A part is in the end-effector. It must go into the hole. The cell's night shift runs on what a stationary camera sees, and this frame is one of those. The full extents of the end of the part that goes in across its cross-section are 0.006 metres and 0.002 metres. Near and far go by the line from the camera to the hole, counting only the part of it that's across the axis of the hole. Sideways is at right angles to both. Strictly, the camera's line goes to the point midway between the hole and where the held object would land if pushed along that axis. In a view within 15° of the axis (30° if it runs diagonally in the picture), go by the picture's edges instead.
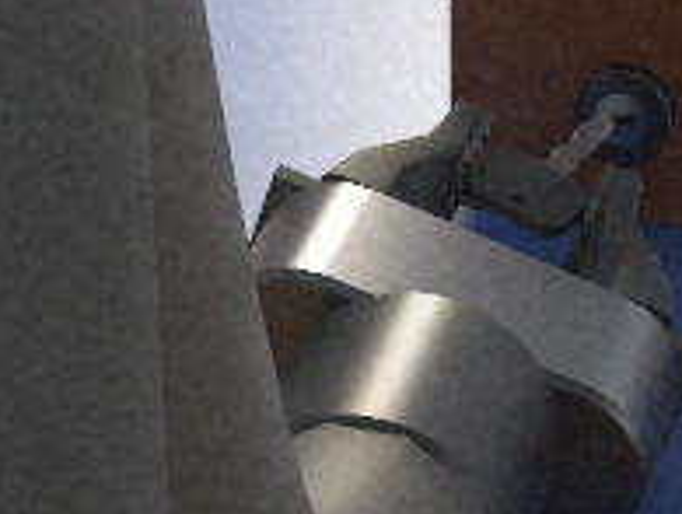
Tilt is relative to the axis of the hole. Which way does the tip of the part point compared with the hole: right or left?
Right
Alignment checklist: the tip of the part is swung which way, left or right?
right
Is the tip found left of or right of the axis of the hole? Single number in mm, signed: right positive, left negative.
-2.9
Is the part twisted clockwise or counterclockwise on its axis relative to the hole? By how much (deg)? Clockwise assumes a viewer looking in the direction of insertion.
Can't tell exactly from this view: probably between 37° clockwise and 5° clockwise. I'd look again from closer, or from another side.
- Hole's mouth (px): [620, 120]
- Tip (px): [606, 117]
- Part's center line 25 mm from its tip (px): [563, 158]
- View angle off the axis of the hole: 24°
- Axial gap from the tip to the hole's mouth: 0.3 mm
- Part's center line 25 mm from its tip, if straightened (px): [582, 161]
